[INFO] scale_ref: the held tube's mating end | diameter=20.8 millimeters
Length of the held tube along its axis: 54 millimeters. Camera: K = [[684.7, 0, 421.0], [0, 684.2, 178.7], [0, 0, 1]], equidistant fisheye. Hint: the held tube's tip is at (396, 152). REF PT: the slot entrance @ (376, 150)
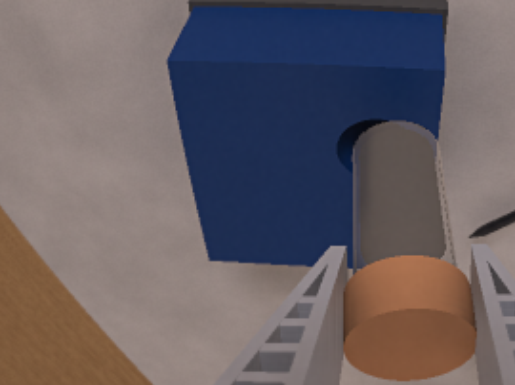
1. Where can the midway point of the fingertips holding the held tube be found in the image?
(409, 278)
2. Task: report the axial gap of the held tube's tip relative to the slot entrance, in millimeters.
14.3
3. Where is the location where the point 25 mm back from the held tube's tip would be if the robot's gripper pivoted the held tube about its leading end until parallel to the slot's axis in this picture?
(394, 230)
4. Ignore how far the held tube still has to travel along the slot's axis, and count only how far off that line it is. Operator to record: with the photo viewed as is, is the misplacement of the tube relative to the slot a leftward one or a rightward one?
Rightward
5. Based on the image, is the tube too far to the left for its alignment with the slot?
No
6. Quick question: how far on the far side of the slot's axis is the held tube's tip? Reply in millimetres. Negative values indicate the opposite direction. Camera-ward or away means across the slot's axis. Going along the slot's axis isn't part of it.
-12.3
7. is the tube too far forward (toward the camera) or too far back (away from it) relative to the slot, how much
too far forward, 12.3 mm
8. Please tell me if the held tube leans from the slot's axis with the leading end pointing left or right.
left
